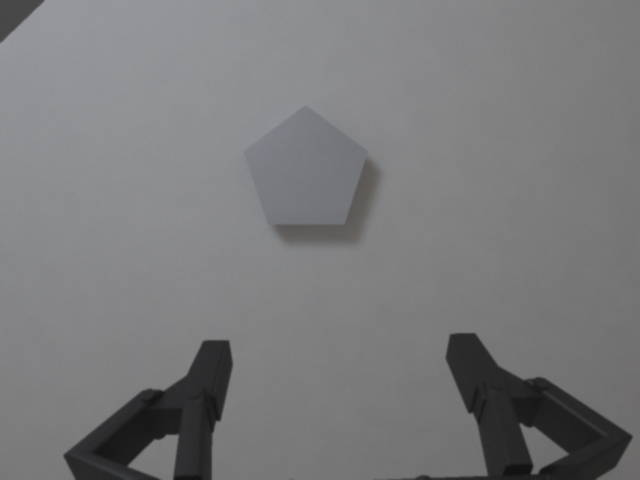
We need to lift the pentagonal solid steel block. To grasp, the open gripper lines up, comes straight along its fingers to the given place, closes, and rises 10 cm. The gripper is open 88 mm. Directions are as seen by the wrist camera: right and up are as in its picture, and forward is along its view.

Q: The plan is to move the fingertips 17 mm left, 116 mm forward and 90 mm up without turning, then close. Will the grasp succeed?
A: Yes

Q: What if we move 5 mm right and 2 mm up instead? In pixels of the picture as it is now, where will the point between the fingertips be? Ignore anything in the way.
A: (353, 344)

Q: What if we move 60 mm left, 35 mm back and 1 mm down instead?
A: (157, 381)
